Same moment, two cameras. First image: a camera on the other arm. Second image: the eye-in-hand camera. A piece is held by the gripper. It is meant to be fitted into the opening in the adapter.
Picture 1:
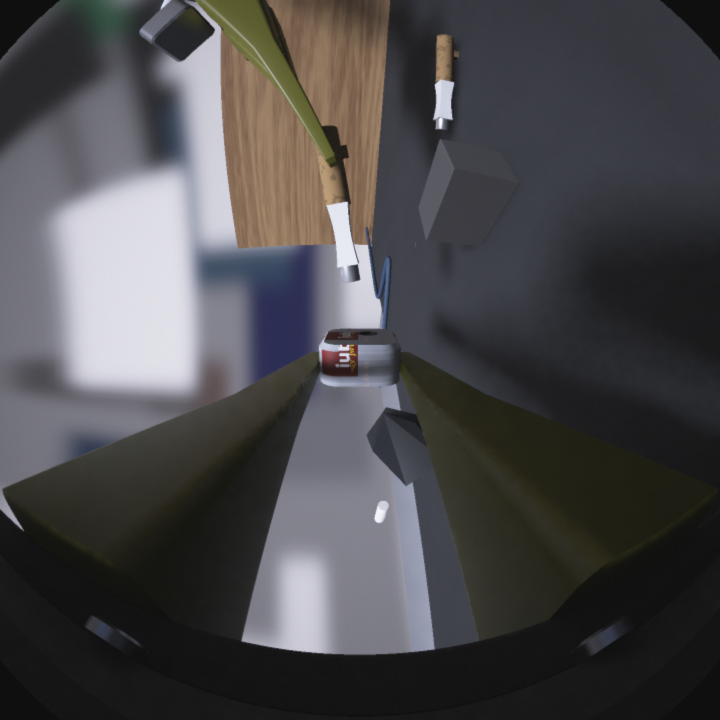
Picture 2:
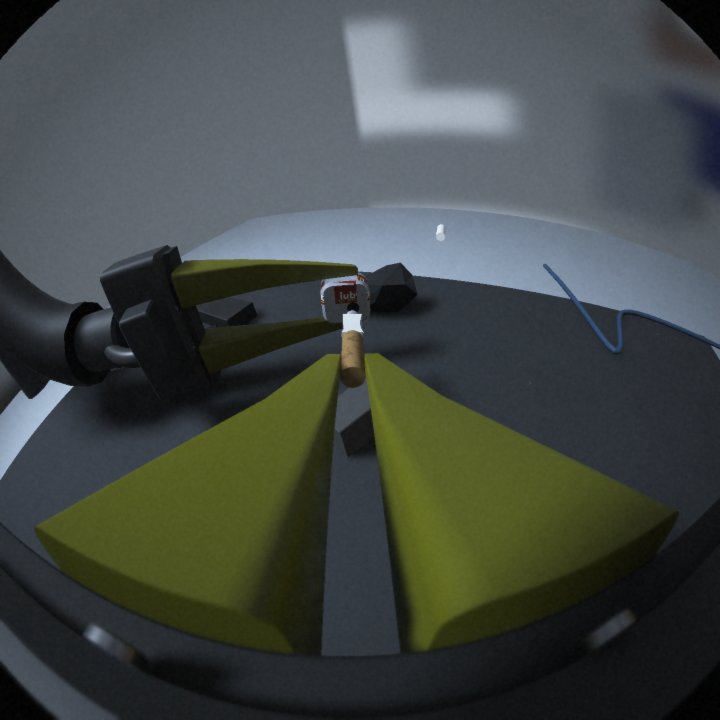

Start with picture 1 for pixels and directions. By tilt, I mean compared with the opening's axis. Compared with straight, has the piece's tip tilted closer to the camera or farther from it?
Farther from the camera.
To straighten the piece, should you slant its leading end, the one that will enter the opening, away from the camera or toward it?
toward
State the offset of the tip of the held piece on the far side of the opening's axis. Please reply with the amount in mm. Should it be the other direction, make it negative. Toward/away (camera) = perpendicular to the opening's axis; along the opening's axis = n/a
-2
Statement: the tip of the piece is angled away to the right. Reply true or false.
true
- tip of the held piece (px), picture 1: [351, 281]
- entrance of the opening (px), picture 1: [368, 333]
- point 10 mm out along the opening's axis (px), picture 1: [368, 310]
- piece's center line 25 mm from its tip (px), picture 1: [341, 222]
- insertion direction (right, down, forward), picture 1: [0.00, 0.95, 0.31]
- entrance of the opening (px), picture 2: [353, 308]
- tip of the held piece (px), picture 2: [352, 316]
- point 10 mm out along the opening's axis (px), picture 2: [354, 315]
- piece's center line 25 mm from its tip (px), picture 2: [352, 333]
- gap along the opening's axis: 23 mm
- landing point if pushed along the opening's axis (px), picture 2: [350, 299]
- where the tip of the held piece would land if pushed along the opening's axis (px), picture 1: [352, 334]
